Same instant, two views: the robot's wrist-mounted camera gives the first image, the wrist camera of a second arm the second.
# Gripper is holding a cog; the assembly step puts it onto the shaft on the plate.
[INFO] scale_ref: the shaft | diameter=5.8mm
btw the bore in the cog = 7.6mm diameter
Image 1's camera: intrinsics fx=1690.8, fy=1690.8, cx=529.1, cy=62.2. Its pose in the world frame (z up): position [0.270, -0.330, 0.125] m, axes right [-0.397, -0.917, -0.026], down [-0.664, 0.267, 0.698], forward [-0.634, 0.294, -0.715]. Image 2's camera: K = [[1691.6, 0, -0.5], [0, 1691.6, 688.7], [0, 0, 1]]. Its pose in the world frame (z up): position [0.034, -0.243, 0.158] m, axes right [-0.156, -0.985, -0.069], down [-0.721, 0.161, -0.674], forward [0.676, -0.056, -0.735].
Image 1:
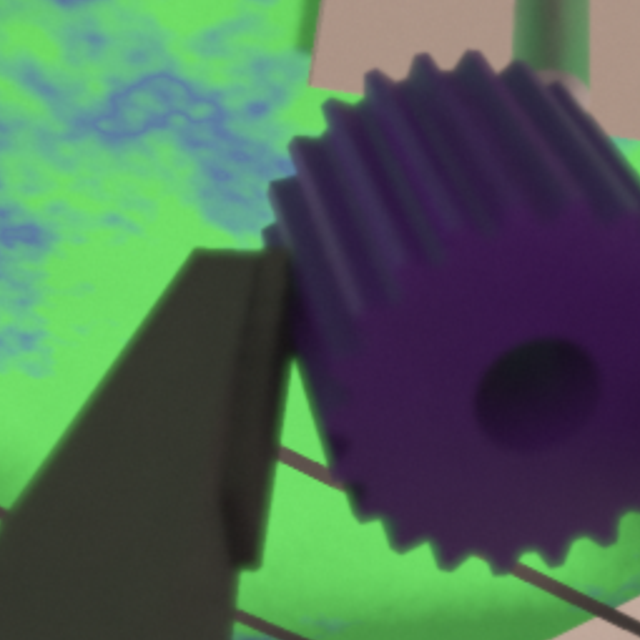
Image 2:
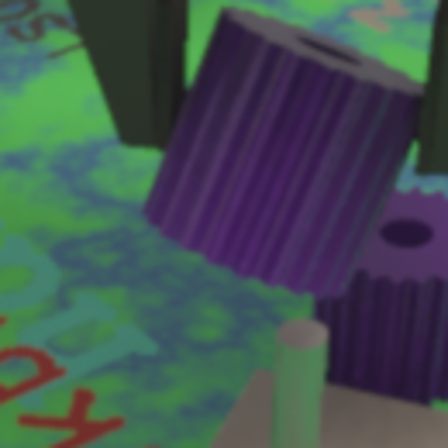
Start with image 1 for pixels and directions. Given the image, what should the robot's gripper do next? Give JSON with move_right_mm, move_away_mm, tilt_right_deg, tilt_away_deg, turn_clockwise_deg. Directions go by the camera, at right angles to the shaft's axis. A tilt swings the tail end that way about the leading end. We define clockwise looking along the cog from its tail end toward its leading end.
{"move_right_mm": 7.1, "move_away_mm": -0.9, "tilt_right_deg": -17, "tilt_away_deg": 23, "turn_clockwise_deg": 0}
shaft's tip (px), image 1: (549, 98)
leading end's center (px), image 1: (442, 217)
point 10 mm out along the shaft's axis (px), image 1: (547, 202)
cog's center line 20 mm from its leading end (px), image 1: (526, 373)
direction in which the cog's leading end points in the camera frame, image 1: [-0.29, -0.37, 0.88]
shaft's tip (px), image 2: (302, 334)
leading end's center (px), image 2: (243, 249)
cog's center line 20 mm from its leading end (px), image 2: (319, 72)
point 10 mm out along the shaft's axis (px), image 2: (308, 259)
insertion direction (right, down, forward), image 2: [0.07, 0.67, 0.74]
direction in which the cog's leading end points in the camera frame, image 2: [-0.33, 0.81, 0.49]
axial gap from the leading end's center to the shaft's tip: 11.0 mm
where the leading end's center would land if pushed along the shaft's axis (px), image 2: (240, 331)
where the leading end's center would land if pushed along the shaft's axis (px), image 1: (452, 102)
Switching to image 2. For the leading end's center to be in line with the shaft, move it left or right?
right
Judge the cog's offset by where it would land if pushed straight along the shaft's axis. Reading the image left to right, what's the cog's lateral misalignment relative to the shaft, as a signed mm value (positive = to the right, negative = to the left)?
-7.1 mm
